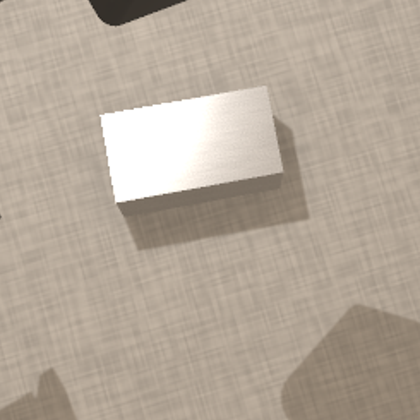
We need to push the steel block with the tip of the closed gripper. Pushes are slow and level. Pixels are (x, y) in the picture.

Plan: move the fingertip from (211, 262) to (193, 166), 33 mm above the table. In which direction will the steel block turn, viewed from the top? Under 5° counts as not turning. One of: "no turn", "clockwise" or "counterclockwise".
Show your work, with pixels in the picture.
In the picture, it goes mostly up.
The center of mass is at (193, 153).
The push's line passes through the center of mass.
Pushing up, through the center of mass, slides it with almost no turn.
Answer: no turn
